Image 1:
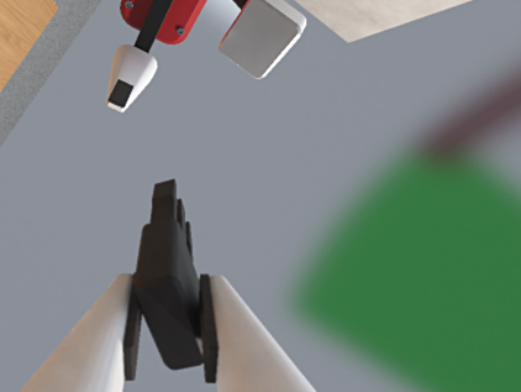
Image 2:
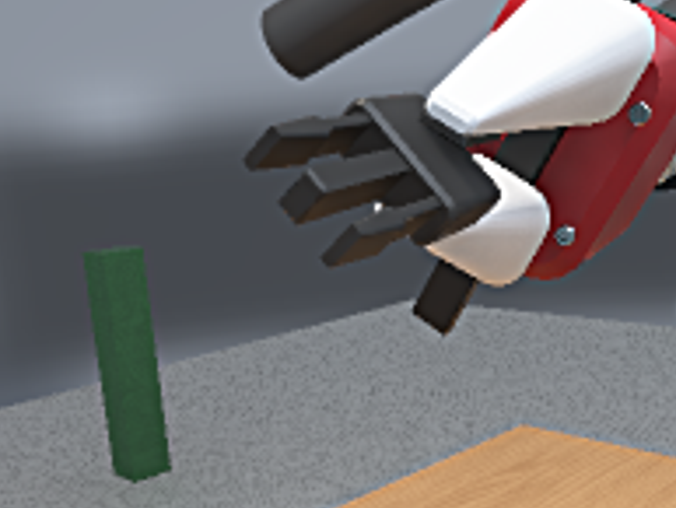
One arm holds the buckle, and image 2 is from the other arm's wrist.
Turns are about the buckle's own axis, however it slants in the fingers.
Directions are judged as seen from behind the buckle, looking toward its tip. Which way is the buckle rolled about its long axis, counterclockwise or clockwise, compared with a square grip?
Counterclockwise
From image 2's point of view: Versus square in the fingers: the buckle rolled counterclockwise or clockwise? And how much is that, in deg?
17.7° clockwise
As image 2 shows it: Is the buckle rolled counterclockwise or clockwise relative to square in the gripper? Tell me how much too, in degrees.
17.7° clockwise
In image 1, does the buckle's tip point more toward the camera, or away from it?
Away
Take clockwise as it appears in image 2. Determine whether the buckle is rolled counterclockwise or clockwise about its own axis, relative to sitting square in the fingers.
Clockwise
